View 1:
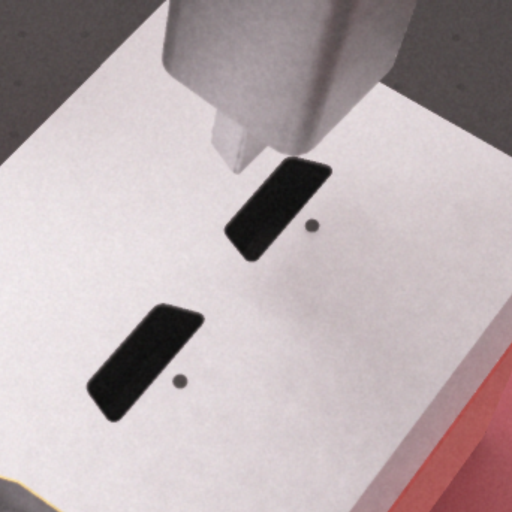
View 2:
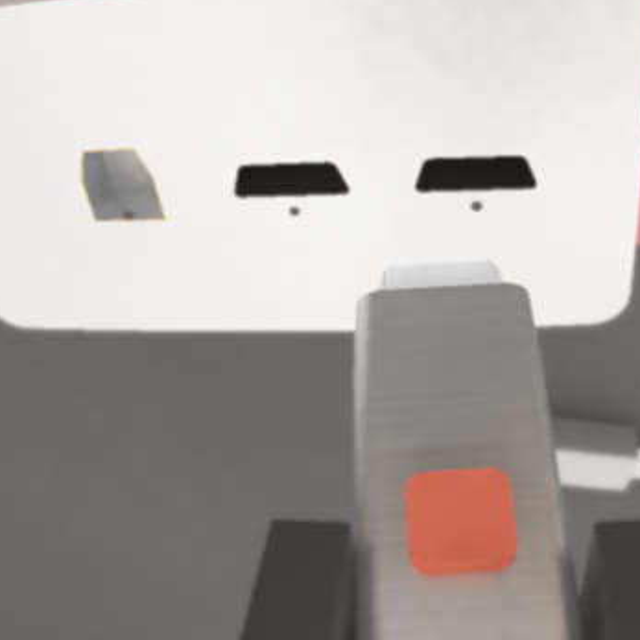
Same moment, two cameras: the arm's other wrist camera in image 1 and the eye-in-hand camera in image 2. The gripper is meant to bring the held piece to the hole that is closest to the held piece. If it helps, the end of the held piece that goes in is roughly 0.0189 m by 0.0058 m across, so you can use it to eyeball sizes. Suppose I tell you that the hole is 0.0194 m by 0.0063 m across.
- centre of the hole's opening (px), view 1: (275, 204)
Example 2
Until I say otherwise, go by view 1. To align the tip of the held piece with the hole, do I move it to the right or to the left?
right
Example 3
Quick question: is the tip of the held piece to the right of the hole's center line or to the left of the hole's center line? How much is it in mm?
2.2 mm left
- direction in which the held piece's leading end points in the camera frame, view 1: [-0.15, 0.42, 0.90]
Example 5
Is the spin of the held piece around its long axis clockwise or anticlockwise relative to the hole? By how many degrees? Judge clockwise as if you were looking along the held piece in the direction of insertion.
1 deg clockwise
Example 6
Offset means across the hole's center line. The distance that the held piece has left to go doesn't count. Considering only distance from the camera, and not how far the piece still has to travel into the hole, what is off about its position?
It is too close to the camera
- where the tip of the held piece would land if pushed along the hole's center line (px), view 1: (257, 229)
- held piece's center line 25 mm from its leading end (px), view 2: (451, 428)
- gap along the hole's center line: 23.9 mm
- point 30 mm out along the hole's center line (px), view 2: (476, 303)
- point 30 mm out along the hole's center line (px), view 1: (286, 58)
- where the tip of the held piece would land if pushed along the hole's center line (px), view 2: (444, 177)
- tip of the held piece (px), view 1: (263, 119)
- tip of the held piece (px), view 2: (440, 276)
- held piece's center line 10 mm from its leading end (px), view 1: (277, 65)
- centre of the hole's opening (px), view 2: (475, 174)
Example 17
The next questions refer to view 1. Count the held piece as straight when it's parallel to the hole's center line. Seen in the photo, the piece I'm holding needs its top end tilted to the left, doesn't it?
Yes
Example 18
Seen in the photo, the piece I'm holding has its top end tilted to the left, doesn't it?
No
